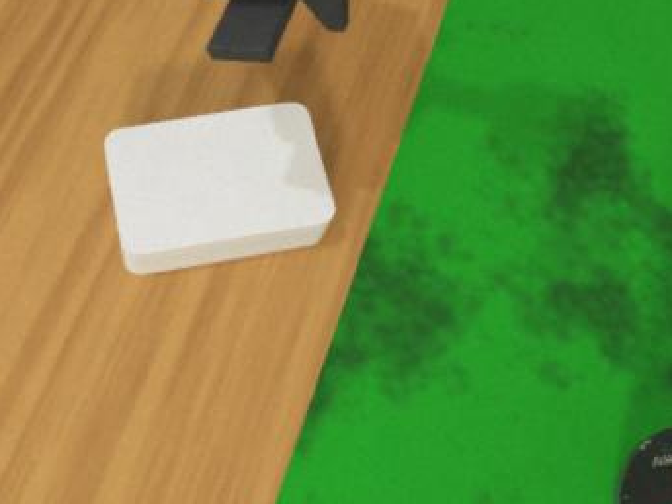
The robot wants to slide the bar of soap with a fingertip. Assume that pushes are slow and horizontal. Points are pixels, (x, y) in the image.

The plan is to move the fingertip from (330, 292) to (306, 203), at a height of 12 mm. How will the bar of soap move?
It slides, and turns counterclockwise by about 25° (seen from above).
